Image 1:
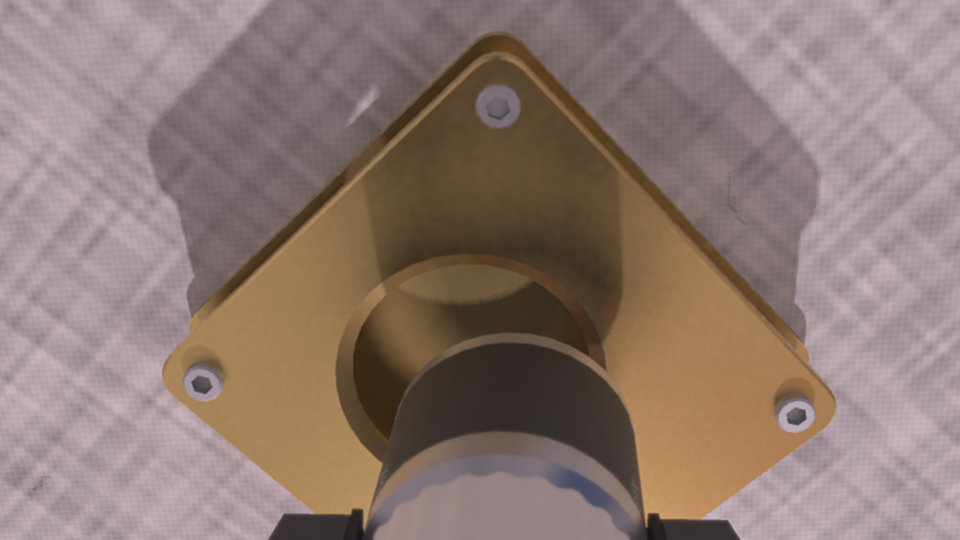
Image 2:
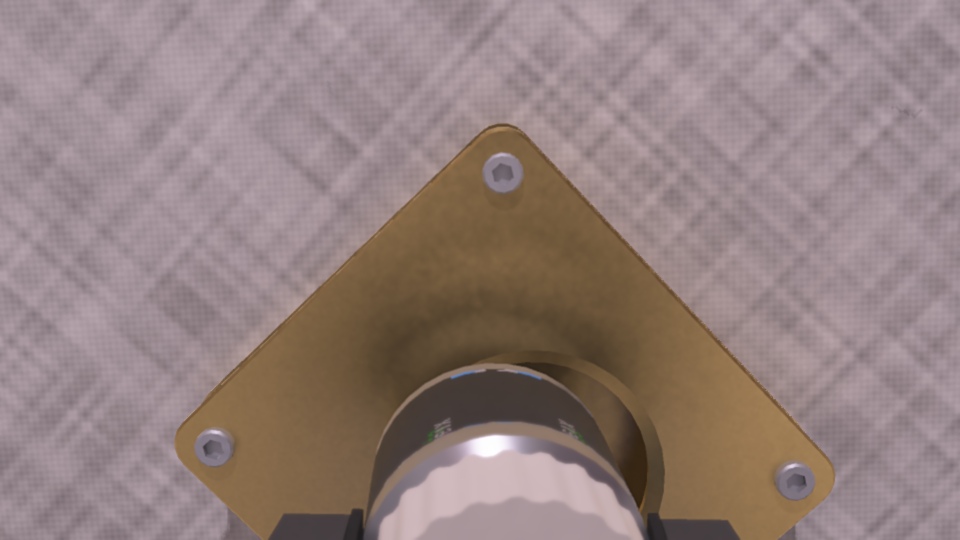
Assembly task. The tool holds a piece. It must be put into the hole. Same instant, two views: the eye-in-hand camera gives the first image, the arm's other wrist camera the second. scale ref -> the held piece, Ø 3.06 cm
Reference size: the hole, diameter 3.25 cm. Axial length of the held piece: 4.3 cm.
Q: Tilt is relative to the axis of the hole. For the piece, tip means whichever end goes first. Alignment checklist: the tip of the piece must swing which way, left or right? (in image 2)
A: right
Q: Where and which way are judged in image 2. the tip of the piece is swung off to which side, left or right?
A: left
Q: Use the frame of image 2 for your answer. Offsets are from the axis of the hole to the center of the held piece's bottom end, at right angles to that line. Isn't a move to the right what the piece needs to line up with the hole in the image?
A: Yes
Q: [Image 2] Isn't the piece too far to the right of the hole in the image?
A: No
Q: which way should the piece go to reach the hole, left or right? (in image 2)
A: right
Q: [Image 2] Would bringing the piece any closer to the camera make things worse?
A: Yes
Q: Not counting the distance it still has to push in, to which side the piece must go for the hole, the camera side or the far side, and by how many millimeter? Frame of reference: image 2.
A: To the far side, 4.0 mm.
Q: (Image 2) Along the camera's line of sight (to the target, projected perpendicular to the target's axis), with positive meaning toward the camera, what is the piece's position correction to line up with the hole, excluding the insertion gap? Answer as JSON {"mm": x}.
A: {"mm": -4.0}
